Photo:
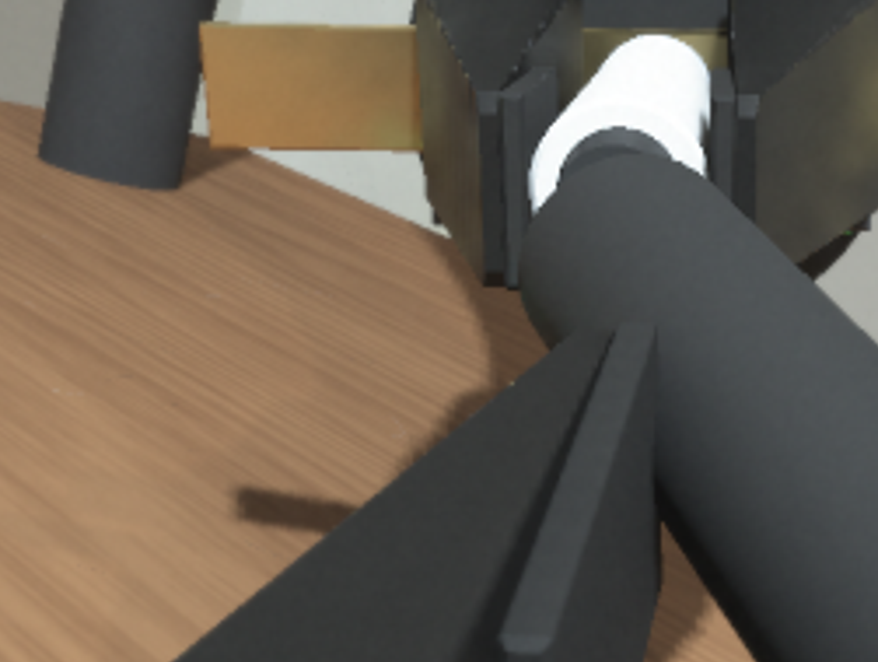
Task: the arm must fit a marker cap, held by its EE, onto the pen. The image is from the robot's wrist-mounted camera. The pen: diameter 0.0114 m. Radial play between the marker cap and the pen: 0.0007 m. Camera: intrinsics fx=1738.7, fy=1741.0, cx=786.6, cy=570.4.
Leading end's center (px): (629, 264)
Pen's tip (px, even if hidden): (610, 218)
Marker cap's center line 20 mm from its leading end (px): (725, 380)
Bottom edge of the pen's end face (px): (611, 239)
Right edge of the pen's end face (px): (631, 218)
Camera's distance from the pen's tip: 14.6 cm
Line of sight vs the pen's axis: 9°
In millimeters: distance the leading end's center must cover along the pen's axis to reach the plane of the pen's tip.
Unclear from nearly end-on: roughly 8 to 23 mm. A side view would settle it.
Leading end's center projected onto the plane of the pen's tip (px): (638, 227)
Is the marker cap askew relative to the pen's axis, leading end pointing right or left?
Left
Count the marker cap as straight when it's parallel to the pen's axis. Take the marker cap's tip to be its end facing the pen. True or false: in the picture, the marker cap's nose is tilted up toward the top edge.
True
